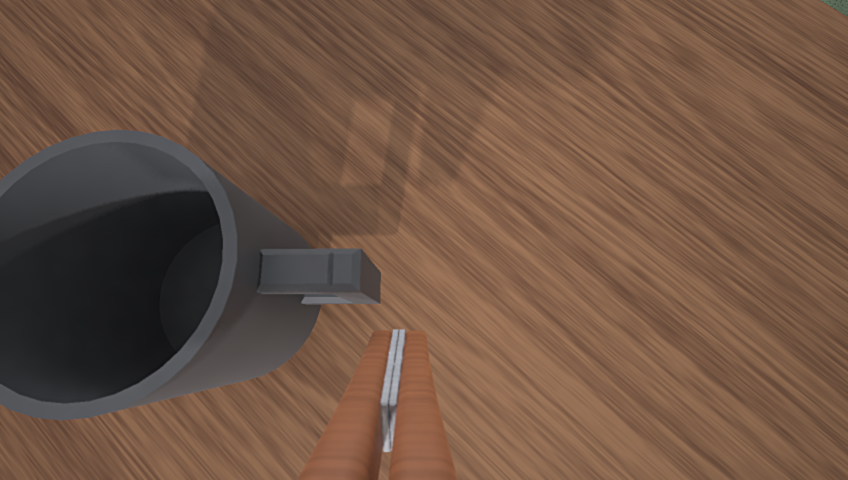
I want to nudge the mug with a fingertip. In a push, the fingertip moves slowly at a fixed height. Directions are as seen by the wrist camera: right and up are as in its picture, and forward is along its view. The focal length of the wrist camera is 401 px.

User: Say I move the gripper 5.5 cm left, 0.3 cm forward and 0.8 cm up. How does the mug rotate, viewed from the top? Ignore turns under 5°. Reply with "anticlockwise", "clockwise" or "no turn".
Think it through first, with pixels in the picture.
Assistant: The push goes from (399, 349) to (218, 321).
In the picture, it goes mostly left.
The center of mass is at (213, 284). Projected to the push's height, it's at (185, 278).
The push's line passes below the center of mass.
Pushing left, below the center of mass, turns it clockwise.
Answer: clockwise

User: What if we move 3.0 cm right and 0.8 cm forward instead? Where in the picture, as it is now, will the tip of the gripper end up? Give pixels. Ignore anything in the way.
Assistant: (495, 342)

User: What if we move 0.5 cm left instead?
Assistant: (381, 349)

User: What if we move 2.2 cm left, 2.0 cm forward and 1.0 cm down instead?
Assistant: (340, 361)
